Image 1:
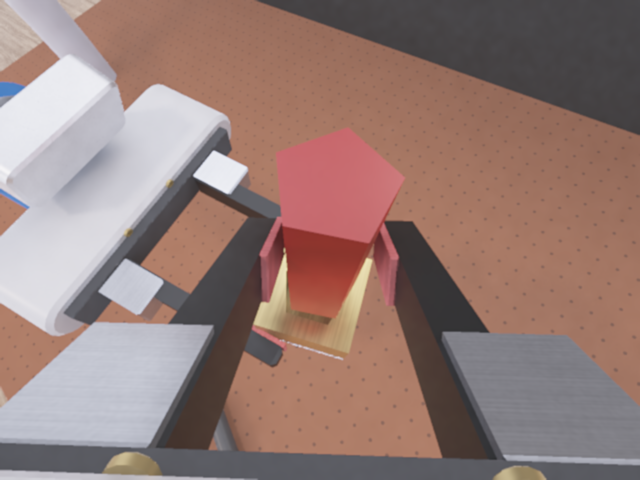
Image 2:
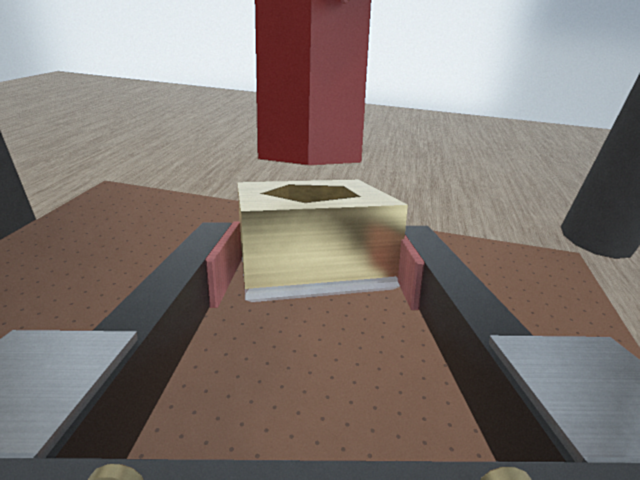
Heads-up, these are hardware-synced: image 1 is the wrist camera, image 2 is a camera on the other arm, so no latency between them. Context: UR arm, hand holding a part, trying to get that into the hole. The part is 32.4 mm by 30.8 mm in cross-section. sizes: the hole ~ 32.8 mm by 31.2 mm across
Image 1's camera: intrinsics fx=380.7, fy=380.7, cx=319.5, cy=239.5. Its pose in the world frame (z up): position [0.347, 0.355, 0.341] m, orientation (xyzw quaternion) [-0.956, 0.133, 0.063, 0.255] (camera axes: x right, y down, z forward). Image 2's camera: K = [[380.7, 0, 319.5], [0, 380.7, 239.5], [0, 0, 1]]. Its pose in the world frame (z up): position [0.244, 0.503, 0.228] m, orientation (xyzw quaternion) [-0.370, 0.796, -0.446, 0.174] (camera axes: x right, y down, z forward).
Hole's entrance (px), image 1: (315, 290)
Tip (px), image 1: (319, 284)
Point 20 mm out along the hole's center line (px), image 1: (317, 277)
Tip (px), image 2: (310, 159)
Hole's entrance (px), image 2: (311, 192)
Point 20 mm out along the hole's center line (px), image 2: (312, 128)
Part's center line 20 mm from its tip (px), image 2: (311, 93)
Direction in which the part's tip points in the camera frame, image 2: [-0.03, 0.95, 0.31]
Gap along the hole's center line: 10.5 mm
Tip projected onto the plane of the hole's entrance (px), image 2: (309, 191)
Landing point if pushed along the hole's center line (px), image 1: (318, 290)

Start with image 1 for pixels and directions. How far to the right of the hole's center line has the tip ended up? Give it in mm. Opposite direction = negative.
1.3

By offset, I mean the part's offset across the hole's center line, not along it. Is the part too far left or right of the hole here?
right

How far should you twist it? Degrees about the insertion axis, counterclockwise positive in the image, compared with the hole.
-5

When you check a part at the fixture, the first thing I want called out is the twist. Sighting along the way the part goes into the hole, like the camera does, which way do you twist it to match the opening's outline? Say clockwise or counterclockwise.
clockwise

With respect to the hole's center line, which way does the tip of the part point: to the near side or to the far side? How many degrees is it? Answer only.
1° to the far side

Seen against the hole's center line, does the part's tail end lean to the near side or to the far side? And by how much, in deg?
1° to the near side

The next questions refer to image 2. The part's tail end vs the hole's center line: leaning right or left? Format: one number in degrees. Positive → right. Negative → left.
1

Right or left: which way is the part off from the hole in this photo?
It's off to the left.

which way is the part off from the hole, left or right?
left
